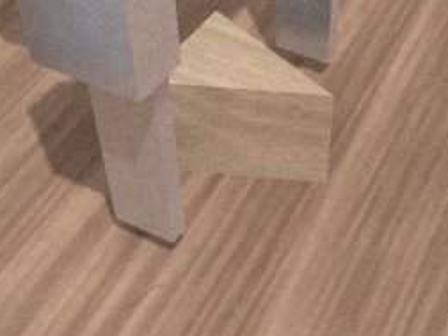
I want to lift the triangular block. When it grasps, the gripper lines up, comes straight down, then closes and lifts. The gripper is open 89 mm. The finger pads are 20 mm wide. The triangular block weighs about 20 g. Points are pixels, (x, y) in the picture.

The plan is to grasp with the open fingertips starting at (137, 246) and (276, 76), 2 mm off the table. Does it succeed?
Yes.
